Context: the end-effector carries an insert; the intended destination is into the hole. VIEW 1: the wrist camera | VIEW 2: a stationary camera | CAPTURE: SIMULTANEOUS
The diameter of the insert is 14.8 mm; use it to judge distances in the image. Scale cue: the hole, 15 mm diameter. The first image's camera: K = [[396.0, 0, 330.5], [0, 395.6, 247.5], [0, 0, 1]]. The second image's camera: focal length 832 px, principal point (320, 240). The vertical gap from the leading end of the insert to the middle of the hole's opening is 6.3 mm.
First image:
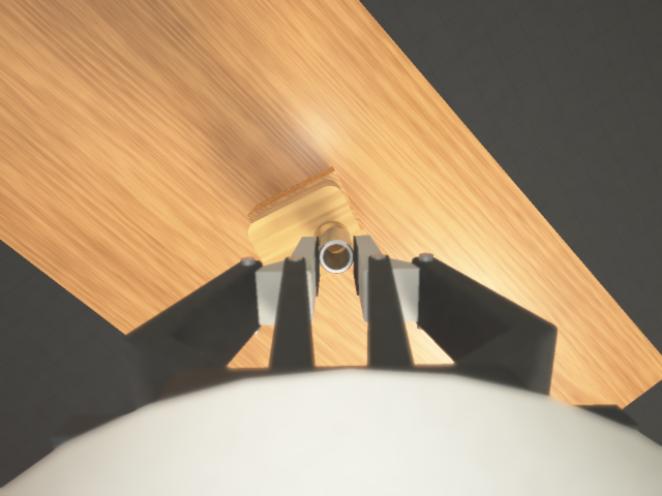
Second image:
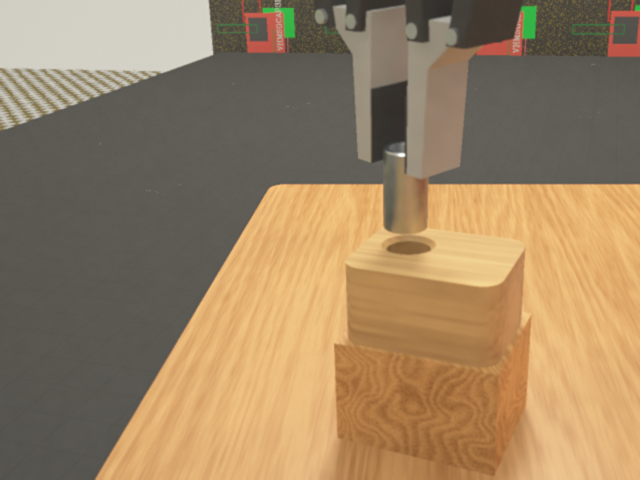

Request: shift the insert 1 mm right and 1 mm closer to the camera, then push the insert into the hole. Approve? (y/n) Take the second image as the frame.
No. Swing the insert's rear end 3° farther from the camera, pivoting on its tip. Then make that move, and guide it straight in.
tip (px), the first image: (335, 241)
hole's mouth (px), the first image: (331, 238)
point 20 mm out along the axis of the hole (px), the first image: (333, 249)
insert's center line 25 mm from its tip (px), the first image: (336, 255)
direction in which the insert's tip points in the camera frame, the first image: [0.00, -0.25, 0.97]
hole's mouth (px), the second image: (408, 244)
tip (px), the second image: (405, 225)
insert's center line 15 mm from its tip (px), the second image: (405, 183)
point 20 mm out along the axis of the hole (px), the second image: (408, 187)
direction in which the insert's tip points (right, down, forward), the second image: [0.03, 0.92, 0.40]
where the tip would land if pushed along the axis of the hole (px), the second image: (405, 243)
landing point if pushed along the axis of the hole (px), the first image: (335, 238)
